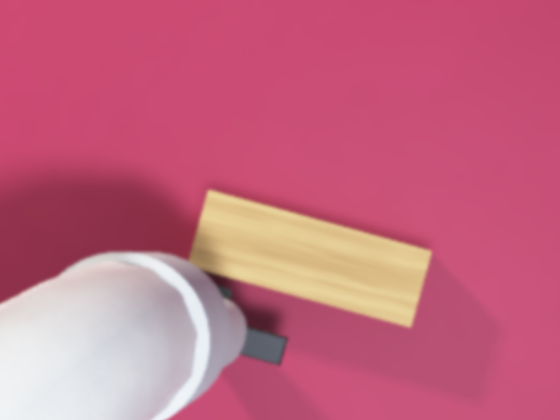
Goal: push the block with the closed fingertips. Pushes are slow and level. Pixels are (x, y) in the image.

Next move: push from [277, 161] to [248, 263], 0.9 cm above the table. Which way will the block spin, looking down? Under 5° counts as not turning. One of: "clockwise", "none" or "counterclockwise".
counterclockwise
